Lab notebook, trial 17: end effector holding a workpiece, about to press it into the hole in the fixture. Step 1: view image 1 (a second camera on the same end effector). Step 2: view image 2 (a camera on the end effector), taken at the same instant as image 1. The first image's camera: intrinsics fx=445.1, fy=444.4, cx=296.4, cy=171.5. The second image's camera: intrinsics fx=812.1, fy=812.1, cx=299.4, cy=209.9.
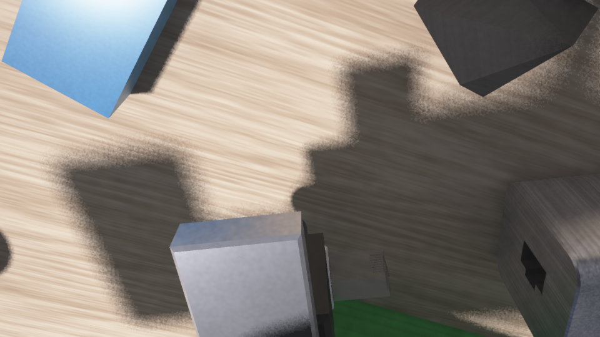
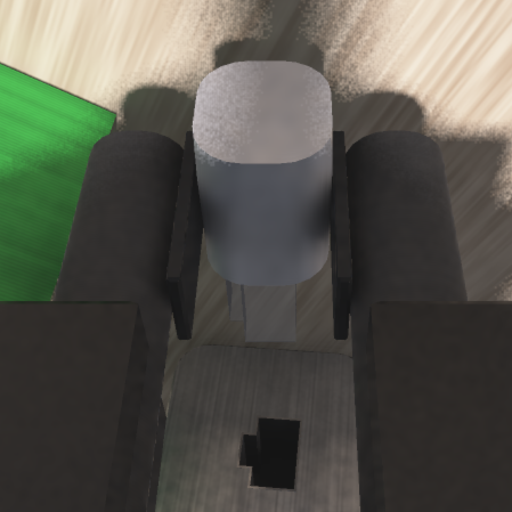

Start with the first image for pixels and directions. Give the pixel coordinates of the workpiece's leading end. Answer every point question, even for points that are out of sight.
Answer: (386, 271)
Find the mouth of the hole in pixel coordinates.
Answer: (532, 266)
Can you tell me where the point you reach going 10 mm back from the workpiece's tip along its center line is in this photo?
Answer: (349, 275)
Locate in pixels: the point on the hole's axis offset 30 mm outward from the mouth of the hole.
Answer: (415, 277)
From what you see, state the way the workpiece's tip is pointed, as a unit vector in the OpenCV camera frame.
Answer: [0.99, -0.11, -0.06]
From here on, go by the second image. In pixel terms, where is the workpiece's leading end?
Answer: (271, 306)
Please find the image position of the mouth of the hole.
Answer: (275, 452)
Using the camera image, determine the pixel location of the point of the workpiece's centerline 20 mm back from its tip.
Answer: (267, 206)
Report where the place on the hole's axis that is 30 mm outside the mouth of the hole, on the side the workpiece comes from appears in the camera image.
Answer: (271, 354)
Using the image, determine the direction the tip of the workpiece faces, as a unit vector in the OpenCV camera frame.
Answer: [0.00, 0.68, 0.74]
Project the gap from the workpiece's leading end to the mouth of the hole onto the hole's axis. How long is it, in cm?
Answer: 3.70 cm
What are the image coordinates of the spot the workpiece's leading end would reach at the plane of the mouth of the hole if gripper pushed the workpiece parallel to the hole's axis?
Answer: (277, 435)
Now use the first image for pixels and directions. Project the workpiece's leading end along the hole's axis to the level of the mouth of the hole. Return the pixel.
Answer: (527, 258)
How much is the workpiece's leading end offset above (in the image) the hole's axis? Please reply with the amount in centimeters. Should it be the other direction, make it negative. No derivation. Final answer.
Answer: 0.21
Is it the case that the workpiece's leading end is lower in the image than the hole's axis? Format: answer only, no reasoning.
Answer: no
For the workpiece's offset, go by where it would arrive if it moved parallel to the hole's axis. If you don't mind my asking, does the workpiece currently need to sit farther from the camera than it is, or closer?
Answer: closer
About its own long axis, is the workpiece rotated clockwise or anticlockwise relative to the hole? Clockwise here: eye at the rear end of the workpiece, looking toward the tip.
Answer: anticlockwise
